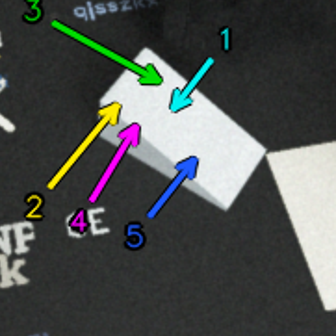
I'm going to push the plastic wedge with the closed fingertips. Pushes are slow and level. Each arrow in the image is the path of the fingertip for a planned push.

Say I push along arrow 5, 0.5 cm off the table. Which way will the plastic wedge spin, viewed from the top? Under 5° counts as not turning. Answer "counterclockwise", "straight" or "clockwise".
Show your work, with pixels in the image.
The push goes from [150, 215] to [193, 160].
In the image, it goes mostly up.
The center of mass is at [166, 123]. Projected to the push's height, it's at [165, 128].
The push's line passes right of the center of mass.
Pushing up, right of the center of mass, turns it counterclockwise.
Answer: counterclockwise
